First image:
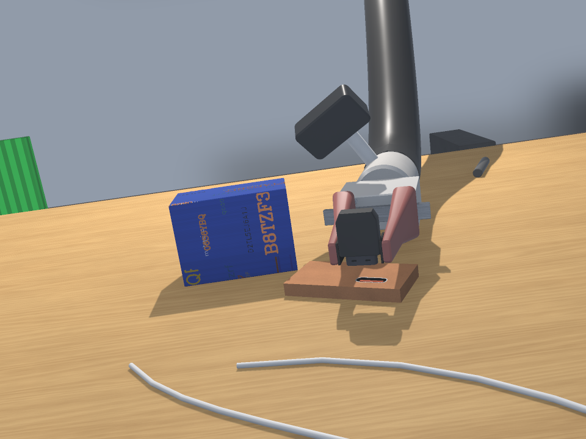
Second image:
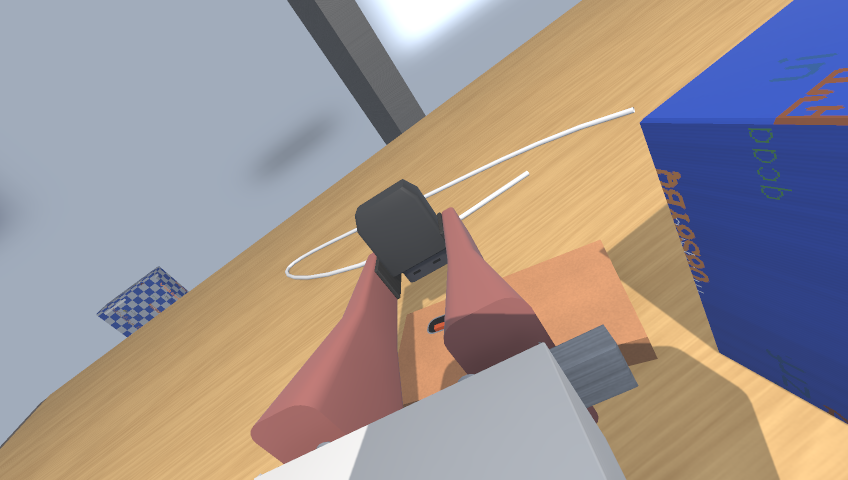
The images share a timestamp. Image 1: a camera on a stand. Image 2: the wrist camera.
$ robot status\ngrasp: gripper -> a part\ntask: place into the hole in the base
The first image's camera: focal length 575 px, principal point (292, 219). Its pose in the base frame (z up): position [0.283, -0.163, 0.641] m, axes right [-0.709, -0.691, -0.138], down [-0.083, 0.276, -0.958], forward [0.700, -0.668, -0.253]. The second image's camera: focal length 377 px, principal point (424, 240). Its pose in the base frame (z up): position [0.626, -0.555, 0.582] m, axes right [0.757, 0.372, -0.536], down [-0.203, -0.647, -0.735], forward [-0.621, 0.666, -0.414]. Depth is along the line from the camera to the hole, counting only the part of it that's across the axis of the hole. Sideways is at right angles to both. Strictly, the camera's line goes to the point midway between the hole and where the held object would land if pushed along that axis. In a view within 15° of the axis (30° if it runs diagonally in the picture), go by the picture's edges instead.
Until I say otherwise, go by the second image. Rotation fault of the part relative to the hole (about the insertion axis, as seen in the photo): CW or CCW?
CCW
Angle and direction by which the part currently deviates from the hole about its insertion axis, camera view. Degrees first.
11° counterclockwise
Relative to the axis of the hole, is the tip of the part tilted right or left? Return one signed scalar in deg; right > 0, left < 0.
-1
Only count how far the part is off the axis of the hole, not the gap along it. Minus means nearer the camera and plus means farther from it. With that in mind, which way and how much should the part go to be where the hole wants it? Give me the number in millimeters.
-12.8 mm
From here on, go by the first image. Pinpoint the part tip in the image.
(362, 263)
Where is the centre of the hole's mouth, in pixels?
(371, 279)
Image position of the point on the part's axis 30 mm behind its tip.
(357, 222)
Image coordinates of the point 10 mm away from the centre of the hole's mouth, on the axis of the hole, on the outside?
(369, 267)
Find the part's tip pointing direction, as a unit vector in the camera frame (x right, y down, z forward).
[0.15, 0.95, 0.27]
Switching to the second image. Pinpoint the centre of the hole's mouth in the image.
(451, 319)
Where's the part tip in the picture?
(431, 268)
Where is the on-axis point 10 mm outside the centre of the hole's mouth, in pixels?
(438, 303)
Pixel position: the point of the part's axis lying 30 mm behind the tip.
(391, 214)
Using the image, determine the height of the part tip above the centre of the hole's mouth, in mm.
18.1 mm
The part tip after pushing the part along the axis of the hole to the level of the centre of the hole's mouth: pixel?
(452, 296)
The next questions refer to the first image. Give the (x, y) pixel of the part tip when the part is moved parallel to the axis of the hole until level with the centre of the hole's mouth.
(365, 287)
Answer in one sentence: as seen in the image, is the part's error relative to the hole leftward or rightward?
Its error is leftward.
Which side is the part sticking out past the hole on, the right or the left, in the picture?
left
